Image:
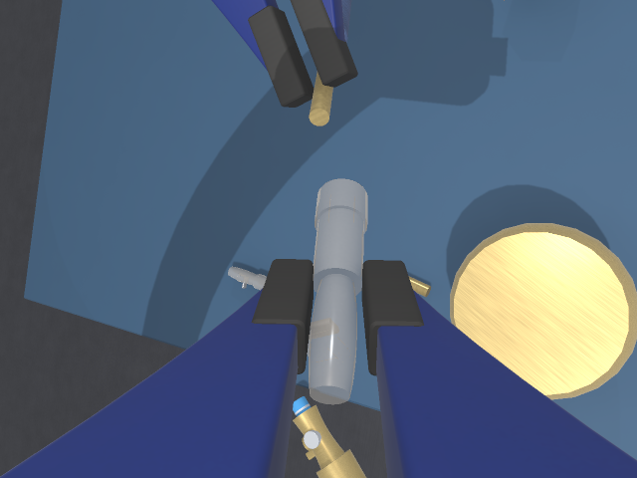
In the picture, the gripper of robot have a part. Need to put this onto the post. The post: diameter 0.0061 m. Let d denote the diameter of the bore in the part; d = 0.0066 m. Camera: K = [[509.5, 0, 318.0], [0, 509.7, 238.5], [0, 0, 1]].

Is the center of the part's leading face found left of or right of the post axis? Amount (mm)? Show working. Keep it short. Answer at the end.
Leading end at [342, 197], post at [319, 117]
Gap along the axis ≈ 30.2 mm
Pushed straight on, it lands at [348, 131]
Its miss has a component of 30.3 px right
Scale that way ≈ 3.33 px/mm
Offset = 30.3 / 3.33 = 9.1 mm
Answer: 9.1 mm right
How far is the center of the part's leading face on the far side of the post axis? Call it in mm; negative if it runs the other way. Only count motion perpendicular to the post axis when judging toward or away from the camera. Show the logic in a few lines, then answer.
Leading end at [342, 197], post at [319, 117]
Gap along the axis ≈ 30.2 mm
Pushed straight on, it lands at [348, 131]
Its miss has a component of 11.0 px away from the camera
Scale that way ≈ 2.85 px/mm
Offset = 11.0 / 2.85 = 3.9 mm
Answer: 3.9
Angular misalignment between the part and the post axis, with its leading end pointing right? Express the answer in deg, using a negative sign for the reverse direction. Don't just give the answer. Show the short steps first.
Leading end at [342, 197]
50 mm back along its center line: [331, 369]
If it were straight, that would be at [328, 367]
The difference has a component of 3.2 px right
At about 5.14 px/mm, that's 3.2 / 5.14 = 0.6 mm
Its back end leans asin(0.6 / 50) = 1° that way, so its leading end points left
Answer: -1
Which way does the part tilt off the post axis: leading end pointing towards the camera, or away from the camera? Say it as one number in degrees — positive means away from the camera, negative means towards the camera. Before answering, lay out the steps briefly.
Leading end at [342, 197]
50 mm back along its center line: [331, 369]
If it were straight, that would be at [328, 367]
The difference has a component of 2.3 px away from the camera
At about 2.65 px/mm, that's 2.3 / 2.65 = 0.9 mm
Its back end leans asin(0.9 / 50) = 1° that way, so its leading end points towards the camera
Answer: -1
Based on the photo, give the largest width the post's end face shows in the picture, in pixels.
20
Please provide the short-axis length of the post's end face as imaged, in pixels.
17
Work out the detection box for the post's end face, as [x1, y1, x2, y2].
[309, 108, 329, 126]
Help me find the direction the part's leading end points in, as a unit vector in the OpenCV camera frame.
[0.08, -0.73, 0.68]
